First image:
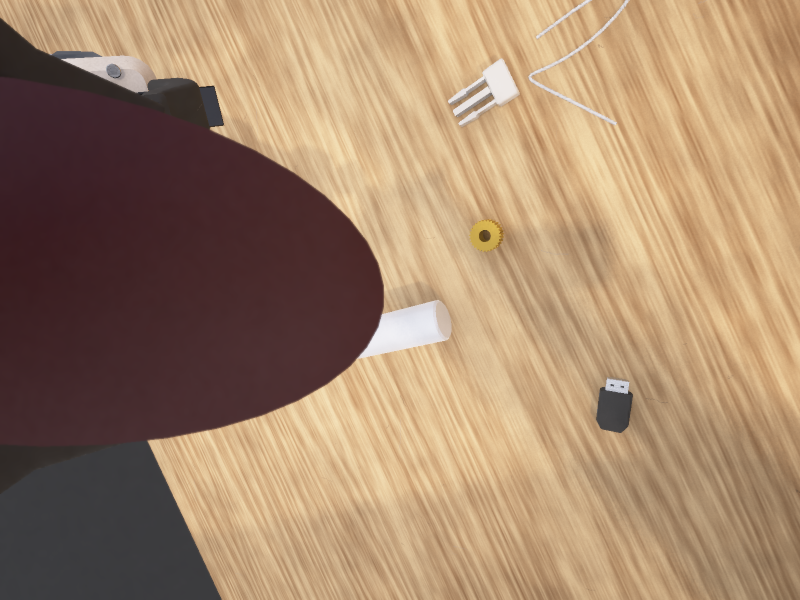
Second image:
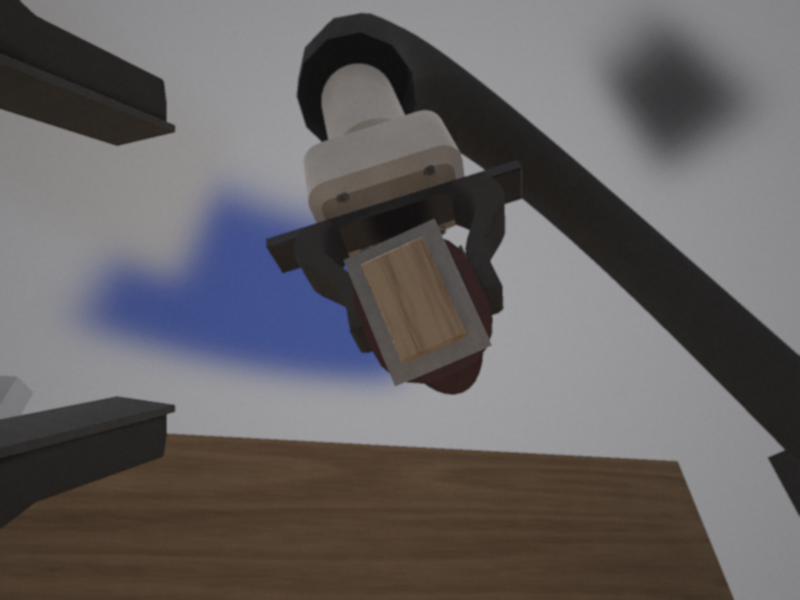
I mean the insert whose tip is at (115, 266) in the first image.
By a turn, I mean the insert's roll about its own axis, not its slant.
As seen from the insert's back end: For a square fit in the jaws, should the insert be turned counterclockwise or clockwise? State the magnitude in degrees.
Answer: 6 degrees counterclockwise
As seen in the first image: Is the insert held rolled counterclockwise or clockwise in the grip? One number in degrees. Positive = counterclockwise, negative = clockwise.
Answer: -6
